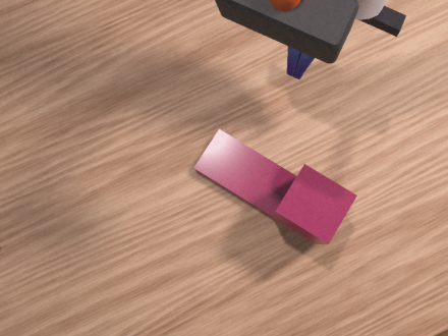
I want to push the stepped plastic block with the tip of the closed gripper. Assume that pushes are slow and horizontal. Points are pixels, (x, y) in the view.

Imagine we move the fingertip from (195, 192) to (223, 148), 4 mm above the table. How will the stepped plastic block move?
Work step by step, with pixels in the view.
In the view, it goes mostly up.
The center of mass is at (295, 199).
The push's line passes left of the center of mass.
Pushing up, left of the center of mass, turns it clockwise.
Answer: It slides, and turns clockwise by about 20° (seen from above).
